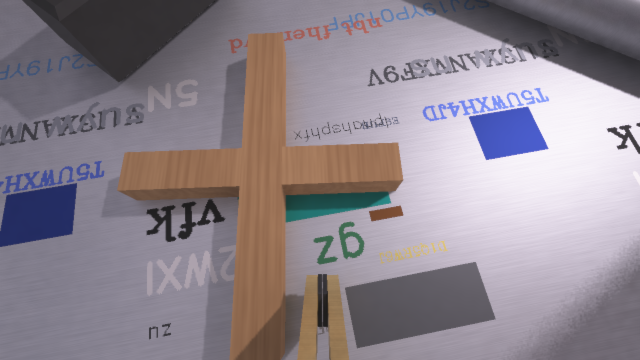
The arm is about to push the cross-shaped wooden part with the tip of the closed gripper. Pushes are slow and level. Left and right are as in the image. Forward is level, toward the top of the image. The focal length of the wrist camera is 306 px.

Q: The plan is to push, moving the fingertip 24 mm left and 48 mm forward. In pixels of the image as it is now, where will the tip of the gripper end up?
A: [263, 165]

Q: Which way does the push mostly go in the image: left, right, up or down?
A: up

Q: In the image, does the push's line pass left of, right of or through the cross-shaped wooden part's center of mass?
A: Through it

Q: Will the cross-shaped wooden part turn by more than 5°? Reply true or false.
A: false
